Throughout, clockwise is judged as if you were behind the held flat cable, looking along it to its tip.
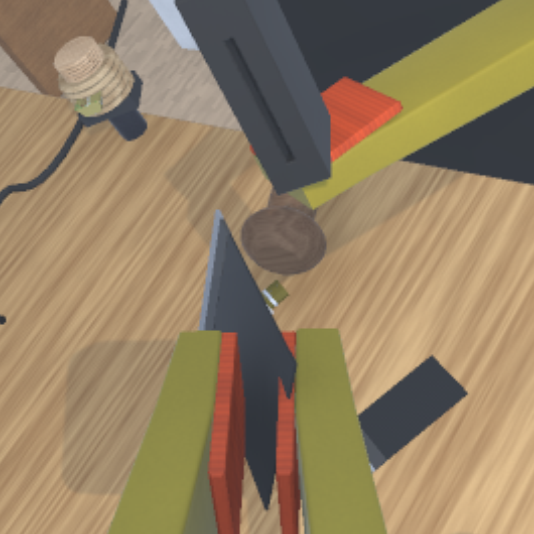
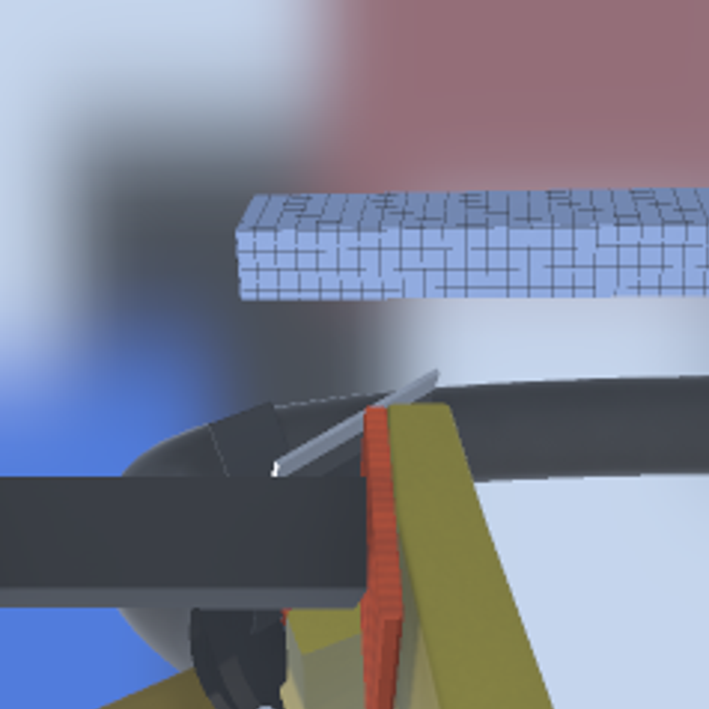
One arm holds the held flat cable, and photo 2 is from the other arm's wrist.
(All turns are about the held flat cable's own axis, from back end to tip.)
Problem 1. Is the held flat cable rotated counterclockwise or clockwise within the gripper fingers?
clockwise
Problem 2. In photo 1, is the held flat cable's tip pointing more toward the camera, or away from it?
away
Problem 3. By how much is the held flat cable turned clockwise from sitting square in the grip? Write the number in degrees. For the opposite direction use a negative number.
12.3
